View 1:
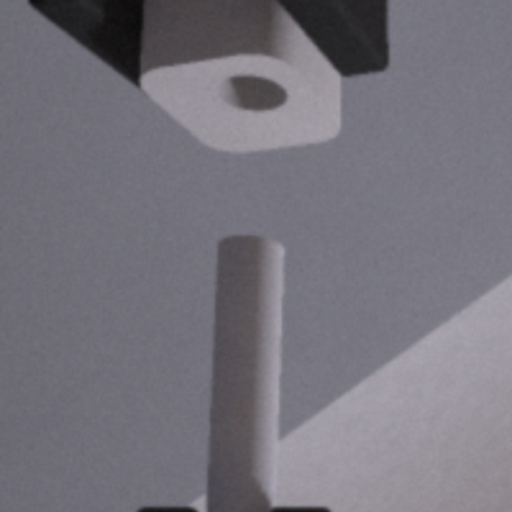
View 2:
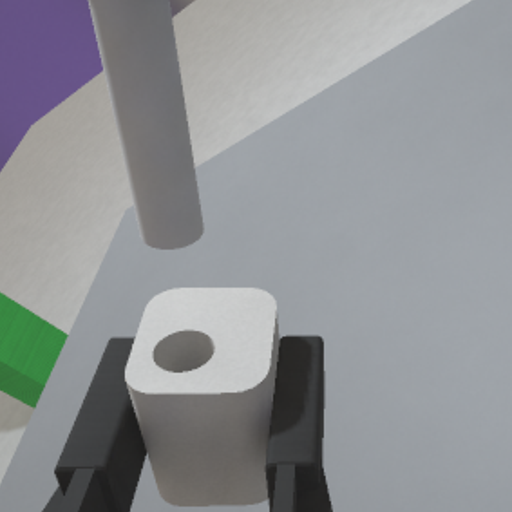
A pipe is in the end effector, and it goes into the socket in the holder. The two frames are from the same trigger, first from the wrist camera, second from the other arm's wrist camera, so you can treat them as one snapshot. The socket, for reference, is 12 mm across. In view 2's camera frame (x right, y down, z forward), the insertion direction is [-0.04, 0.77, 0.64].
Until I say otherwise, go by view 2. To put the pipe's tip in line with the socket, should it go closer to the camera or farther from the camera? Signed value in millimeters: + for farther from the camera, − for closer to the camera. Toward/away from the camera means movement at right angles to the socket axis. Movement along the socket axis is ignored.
-3.1

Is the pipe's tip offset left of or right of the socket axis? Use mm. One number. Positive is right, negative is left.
2.2

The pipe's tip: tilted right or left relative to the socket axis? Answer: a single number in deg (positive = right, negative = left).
0
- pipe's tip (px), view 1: [251, 247]
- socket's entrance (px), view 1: [252, 93]
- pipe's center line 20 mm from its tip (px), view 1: [246, 362]
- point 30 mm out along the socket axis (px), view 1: [246, 262]
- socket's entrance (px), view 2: [184, 350]
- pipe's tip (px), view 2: [172, 231]
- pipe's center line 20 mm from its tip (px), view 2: [153, 128]
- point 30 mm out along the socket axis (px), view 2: [157, 224]
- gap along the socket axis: 26.0 mm
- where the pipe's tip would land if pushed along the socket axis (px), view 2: [193, 338]
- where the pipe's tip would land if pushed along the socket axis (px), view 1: [255, 104]

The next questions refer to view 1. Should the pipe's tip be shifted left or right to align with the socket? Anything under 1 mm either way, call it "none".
none

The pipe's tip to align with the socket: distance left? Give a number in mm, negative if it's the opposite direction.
0.6
